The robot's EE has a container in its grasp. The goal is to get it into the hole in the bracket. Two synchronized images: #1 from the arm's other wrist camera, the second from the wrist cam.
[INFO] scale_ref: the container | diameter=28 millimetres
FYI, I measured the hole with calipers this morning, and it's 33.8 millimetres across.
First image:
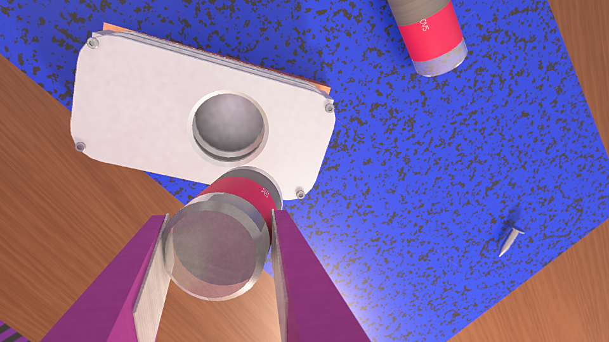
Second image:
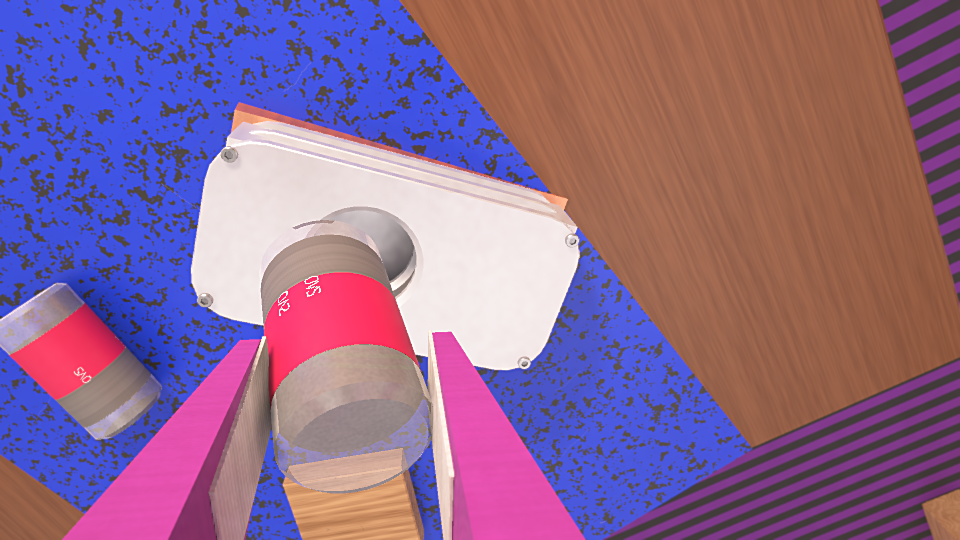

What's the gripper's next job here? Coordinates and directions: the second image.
Tilt the container's back end 13° left and 10° toward the camera, pivoting on its leading end. Shift the container 11 mm right and 16 mm away from the camera. Then slide it straight in.

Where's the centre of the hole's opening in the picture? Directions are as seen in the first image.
(228, 130)

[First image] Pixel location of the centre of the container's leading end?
(248, 199)

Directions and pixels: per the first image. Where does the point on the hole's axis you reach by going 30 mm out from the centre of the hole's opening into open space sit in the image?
(226, 152)

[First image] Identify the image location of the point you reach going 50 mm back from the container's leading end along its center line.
(215, 248)

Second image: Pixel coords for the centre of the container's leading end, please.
(321, 266)

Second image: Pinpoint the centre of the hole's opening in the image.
(362, 264)

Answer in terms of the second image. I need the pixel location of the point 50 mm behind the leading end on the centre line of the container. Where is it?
(356, 428)

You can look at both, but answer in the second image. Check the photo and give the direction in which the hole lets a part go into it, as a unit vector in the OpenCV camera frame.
[-0.13, -0.40, 0.91]

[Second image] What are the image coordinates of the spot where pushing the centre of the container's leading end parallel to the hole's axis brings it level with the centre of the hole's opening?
(332, 212)

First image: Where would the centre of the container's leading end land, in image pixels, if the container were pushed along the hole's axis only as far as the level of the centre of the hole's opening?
(246, 163)

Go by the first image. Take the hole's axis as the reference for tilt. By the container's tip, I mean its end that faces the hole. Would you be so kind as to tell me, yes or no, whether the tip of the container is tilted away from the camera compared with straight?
Yes
